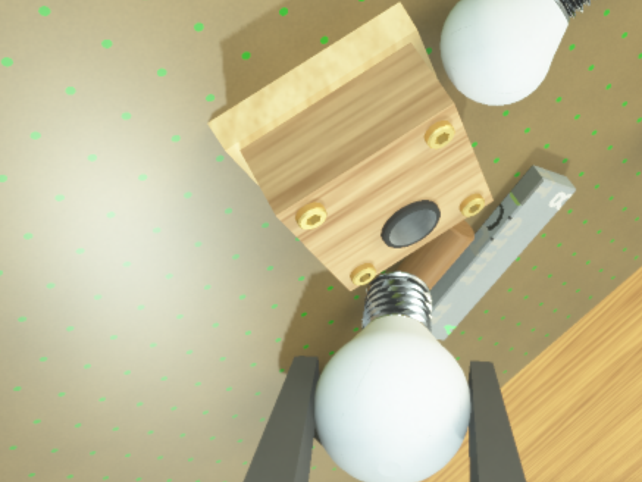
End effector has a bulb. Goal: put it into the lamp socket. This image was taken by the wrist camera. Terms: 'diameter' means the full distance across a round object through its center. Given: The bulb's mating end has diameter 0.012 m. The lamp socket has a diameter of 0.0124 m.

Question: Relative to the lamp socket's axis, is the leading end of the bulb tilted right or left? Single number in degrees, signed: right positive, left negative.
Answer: 20

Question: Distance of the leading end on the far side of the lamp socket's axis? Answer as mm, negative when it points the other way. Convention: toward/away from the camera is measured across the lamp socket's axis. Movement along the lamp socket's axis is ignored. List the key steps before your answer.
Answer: Leading end at (398, 295), lamp socket at (413, 227)
Gap along the axis ≈ 31.4 mm
Pushed straight in, it lands at (323, 169)
Its miss has a component of 95.7 px toward the camera
Scale that way ≈ 2.57 px/mm
Offset = 95.7 / 2.57 = 37.2 mm
So: -37.2

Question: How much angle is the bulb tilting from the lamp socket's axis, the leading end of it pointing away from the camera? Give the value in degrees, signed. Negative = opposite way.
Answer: 29
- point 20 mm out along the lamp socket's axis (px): (454, 293)
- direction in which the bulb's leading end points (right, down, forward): [-0.04, -0.67, 0.74]
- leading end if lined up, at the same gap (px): (479, 333)
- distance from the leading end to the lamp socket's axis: 38.5 mm
